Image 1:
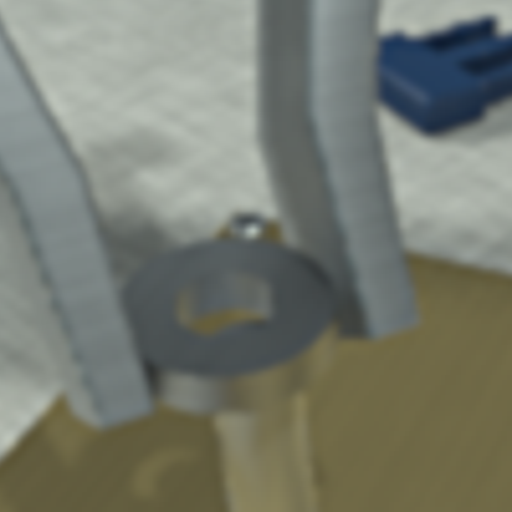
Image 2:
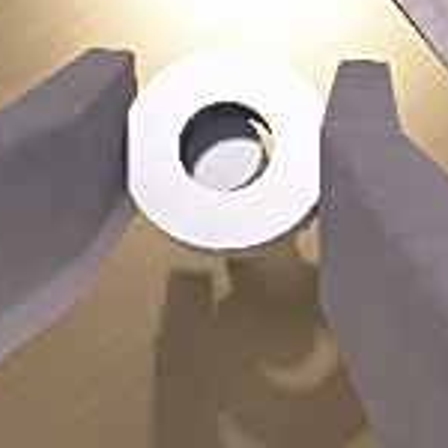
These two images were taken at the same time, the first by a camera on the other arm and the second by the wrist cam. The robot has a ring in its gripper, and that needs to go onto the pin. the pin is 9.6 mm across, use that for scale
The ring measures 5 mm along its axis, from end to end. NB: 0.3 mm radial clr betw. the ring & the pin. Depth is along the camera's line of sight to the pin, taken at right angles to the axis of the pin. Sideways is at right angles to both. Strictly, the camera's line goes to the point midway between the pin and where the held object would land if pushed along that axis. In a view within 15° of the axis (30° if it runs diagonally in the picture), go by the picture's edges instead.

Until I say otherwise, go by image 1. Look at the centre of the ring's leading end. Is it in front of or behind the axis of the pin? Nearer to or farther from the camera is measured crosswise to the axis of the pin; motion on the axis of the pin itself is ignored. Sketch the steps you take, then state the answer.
Image 1: leading end at (228, 341), pin at (250, 348)
Image 2: leading end at (232, 160), pin at (217, 149)
Let g be the gap along the axis, d the offset away from image 1's camera, and s the offset to the right in image 1
s ≈ -2.1 mm
In image 1 it looks 1.0 mm out along the axis: 0.78 g + 0.62 d + 0.01 s = 1.0
In image 2 it looks -1.8 mm out along the axis: 0.29 g - 0.62 d + 0.73 s = -1.8
Solving: g = 0.7 mm, d = 0.8 mm
Answer: behind
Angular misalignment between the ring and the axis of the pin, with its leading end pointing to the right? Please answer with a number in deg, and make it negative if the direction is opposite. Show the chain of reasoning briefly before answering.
Leading end at (228, 341)
10 mm back along its center line: (221, 263)
If it were straight, that would be at (217, 260)
The difference has a component of 2.9 px to the right
At about 10.25 px/mm, that's 2.9 / 10.25 = 0.3 mm
Its upper end leans asin(0.3 / 10) = 2° that way, so its leading end points to the left
Answer: -2
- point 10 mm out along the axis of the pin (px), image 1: (240, 268)
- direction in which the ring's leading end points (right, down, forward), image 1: [-0.08, 0.82, 0.57]
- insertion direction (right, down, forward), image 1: [-0.04, 0.84, 0.54]
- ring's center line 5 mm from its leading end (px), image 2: (225, 145)
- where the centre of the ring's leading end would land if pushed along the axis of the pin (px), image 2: (233, 161)
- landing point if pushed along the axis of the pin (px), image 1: (229, 346)
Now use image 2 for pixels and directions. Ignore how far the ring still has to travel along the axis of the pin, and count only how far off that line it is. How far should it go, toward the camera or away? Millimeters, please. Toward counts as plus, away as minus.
-2.1 mm
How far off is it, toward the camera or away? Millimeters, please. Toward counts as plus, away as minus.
+2.1 mm
